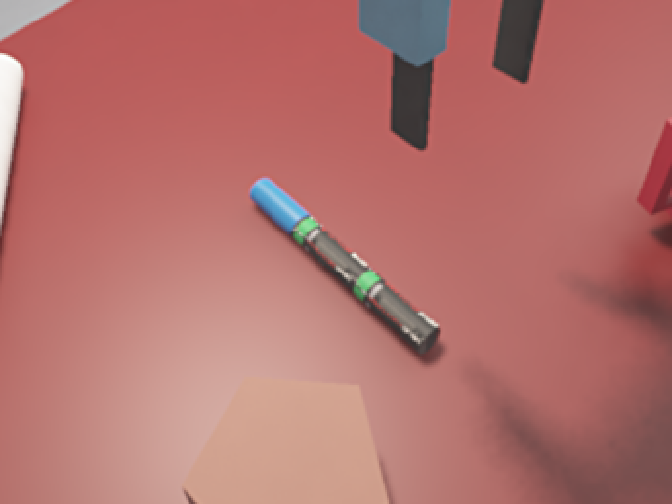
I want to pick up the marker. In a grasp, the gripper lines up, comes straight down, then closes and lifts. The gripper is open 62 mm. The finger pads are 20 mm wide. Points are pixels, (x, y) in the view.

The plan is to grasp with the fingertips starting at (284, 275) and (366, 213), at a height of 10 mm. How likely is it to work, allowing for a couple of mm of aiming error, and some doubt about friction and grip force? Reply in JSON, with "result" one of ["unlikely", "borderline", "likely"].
{"result": "borderline"}
